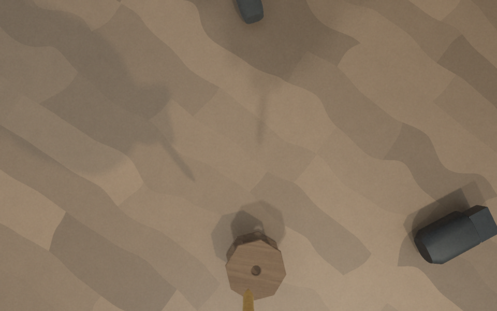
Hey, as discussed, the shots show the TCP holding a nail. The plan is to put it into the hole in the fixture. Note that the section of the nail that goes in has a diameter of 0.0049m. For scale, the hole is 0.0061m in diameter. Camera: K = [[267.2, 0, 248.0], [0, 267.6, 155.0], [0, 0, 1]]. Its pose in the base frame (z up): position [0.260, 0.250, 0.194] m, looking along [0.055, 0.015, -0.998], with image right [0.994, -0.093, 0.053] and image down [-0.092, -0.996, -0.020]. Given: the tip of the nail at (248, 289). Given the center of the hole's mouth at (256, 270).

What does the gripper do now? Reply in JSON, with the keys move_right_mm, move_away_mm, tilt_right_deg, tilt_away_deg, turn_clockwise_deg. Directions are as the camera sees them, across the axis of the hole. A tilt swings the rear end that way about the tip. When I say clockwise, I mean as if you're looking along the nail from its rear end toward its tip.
{"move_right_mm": 5.9, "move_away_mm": 8.9, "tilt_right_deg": 3, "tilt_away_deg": 1, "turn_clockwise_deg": 0}
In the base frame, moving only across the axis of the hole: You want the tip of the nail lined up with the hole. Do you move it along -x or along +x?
+x
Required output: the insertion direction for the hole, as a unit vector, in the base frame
[0.00, 0.00, -1.00]
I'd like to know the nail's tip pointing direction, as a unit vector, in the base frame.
[0.05, -0.02, -1.00]
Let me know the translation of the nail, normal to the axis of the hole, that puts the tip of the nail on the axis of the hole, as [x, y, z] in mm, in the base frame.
[6.4, -8.5, 0.0]
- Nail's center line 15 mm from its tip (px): (248, 305)
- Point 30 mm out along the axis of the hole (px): (260, 293)
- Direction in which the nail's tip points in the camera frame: [0.00, 0.03, 1.00]
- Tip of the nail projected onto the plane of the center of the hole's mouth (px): (244, 258)
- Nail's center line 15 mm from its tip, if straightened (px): (250, 305)
